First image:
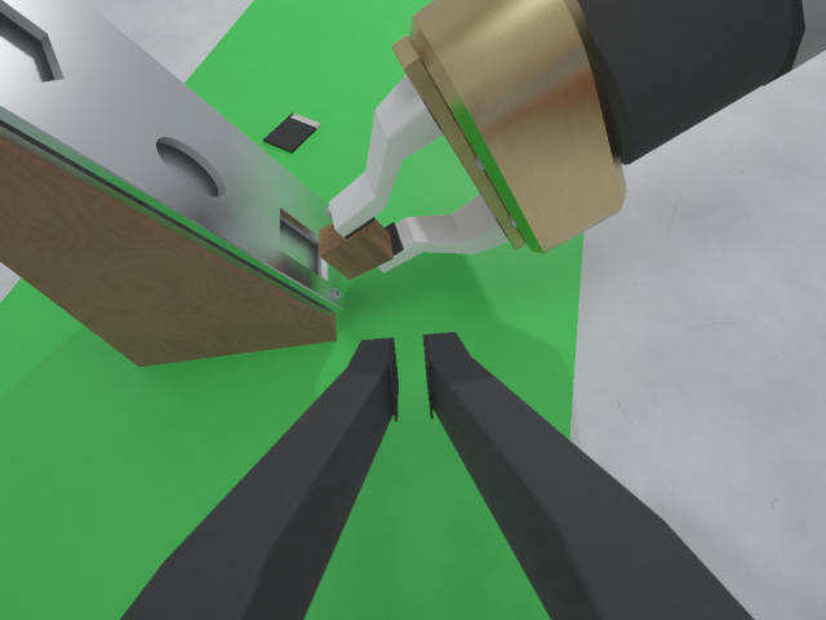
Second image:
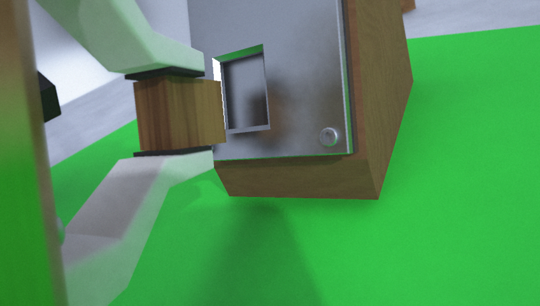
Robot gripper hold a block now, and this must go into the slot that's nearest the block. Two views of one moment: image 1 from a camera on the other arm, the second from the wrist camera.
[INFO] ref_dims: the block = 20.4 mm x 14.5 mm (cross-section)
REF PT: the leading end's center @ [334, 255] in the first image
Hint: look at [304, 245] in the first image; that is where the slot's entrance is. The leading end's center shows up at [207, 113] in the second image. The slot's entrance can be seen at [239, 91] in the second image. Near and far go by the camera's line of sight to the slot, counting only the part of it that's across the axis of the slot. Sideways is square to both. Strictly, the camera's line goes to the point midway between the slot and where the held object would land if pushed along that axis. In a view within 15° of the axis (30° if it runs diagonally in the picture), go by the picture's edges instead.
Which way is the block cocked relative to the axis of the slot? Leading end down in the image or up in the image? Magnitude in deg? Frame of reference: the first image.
Up, 1°

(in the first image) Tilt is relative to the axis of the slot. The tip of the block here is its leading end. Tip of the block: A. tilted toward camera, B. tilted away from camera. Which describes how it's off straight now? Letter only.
A

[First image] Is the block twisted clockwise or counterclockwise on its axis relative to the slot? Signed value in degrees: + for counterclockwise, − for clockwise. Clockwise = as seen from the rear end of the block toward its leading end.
-2
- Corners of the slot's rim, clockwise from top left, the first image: [282, 212], [323, 242], [324, 275], [282, 248]
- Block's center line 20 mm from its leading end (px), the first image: [372, 235]
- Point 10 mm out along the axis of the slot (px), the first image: [321, 234]
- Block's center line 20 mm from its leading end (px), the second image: [160, 114]
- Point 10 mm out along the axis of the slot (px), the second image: [221, 89]
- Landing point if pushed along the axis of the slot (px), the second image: [226, 114]
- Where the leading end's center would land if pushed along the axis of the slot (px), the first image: [316, 265]

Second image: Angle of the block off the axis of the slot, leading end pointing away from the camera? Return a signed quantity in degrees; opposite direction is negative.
1
